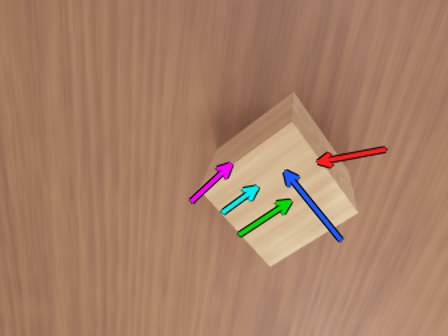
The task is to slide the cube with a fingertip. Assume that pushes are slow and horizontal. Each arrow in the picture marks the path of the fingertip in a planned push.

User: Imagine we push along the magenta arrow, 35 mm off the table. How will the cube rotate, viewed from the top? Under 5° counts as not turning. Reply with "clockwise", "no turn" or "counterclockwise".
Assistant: clockwise
